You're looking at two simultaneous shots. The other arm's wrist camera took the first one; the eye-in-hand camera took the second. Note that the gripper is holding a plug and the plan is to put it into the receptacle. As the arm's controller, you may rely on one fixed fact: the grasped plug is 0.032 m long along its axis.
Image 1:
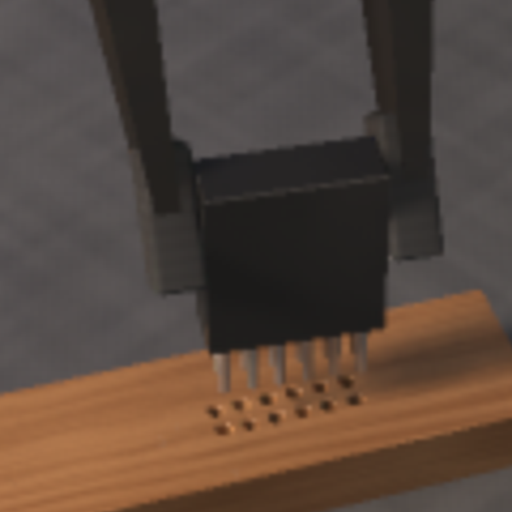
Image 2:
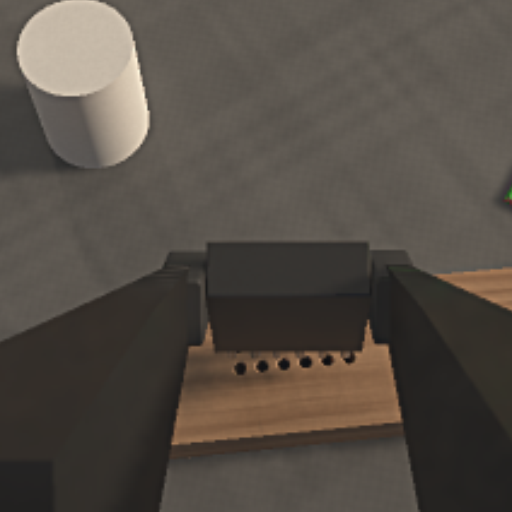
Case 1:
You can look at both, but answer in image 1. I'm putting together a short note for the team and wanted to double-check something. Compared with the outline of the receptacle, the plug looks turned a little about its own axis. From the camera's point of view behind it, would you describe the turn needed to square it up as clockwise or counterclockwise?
Counterclockwise
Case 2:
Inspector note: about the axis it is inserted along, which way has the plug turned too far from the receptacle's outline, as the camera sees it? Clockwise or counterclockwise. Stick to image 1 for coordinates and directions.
clockwise
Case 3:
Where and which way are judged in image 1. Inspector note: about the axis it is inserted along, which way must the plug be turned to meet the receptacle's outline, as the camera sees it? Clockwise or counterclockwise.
counterclockwise
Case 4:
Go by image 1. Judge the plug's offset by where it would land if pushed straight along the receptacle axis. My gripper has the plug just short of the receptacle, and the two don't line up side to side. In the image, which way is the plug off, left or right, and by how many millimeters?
Right, 0.7 mm
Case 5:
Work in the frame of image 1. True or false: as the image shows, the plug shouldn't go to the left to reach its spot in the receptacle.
False
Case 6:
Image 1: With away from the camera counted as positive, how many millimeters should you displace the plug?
-0.6 mm
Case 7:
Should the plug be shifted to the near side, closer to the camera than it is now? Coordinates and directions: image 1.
Yes
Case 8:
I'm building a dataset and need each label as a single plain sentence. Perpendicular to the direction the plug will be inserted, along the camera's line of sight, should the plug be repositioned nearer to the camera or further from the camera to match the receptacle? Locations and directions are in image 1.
It should be repositioned nearer to the camera.
